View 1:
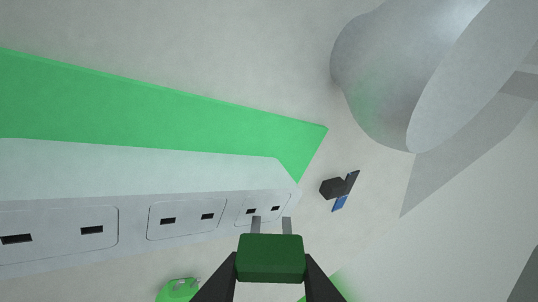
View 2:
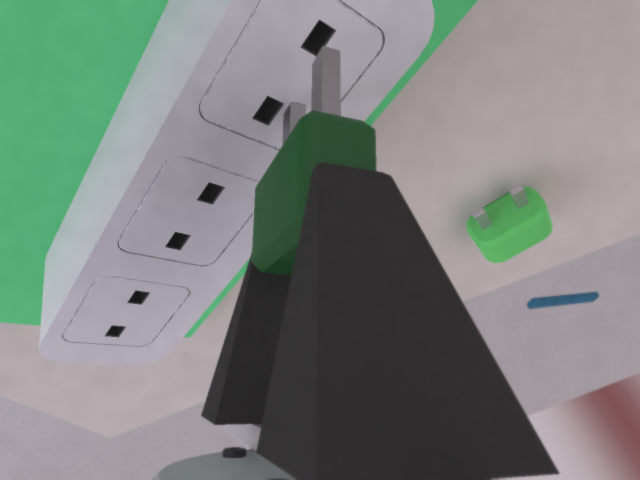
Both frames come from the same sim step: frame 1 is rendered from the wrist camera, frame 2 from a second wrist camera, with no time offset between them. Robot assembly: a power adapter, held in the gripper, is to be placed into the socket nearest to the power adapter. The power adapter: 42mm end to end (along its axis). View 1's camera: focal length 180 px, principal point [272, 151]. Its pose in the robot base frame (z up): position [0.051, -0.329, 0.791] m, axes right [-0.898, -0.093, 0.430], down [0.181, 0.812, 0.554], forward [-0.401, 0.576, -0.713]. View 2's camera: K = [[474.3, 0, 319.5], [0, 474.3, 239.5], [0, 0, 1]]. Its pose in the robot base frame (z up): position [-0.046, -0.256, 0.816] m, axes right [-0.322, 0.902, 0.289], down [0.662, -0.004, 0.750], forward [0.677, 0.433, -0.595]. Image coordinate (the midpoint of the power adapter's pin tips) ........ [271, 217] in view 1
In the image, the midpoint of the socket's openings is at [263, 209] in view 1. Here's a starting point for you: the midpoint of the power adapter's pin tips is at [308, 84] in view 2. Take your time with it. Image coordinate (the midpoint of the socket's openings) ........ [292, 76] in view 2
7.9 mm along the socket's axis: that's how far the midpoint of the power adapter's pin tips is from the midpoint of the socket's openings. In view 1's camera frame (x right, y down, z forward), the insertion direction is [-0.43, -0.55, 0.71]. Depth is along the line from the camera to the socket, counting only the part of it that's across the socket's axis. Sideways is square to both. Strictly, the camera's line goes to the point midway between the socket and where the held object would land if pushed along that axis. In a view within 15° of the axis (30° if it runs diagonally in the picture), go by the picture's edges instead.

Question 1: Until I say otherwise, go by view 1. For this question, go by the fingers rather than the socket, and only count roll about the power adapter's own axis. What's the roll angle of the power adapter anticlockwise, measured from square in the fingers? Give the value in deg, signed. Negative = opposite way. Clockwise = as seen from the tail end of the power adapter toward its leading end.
0
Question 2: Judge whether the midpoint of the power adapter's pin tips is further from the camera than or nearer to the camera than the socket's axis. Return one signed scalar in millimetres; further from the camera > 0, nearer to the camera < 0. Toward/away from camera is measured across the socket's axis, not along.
+2
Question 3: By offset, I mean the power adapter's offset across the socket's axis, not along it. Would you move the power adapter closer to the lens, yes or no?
Yes
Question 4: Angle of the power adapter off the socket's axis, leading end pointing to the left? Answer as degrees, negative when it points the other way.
-22
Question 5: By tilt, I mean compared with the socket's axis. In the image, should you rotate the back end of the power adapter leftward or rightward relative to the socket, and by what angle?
Rightward, 22°
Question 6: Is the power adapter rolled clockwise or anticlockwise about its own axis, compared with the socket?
anticlockwise
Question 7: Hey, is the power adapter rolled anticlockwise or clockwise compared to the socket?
anticlockwise
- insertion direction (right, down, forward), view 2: [-0.29, -0.75, 0.60]
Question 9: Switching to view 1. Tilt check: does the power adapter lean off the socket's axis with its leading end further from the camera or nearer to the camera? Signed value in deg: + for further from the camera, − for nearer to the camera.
+18
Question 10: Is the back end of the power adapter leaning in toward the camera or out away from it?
toward
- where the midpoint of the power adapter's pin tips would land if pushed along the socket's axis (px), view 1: [267, 209]
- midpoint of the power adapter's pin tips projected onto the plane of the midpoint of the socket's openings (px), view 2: [299, 66]
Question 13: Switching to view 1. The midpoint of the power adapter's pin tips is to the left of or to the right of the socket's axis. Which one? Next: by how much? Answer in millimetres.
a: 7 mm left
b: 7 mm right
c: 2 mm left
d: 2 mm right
d
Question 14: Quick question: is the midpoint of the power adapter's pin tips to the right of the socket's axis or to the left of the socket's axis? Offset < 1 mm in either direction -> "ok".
right
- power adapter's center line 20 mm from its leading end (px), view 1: [270, 241]
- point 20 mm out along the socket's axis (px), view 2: [315, 126]
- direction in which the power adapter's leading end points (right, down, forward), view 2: [0.01, -0.96, 0.28]
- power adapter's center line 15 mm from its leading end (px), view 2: [307, 142]
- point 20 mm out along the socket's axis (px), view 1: [275, 232]
